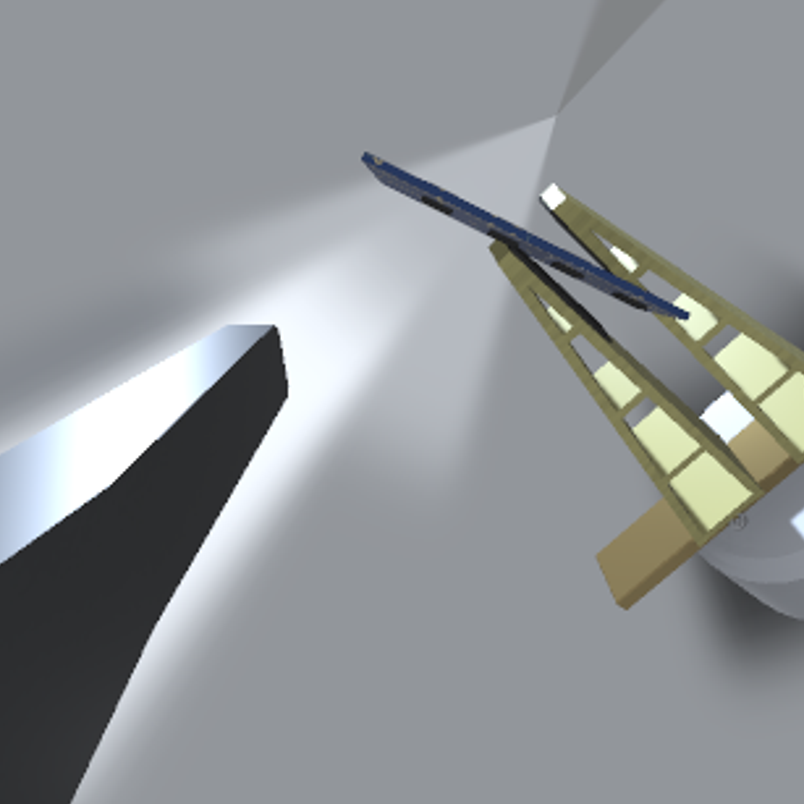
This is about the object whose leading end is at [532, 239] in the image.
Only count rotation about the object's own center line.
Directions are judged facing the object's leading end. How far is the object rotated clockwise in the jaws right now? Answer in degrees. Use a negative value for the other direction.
-19.9
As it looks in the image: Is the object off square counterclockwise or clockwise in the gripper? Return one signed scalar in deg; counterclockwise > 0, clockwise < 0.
+19.9
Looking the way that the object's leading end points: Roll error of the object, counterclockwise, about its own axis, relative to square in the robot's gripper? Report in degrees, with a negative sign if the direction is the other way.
-19.9
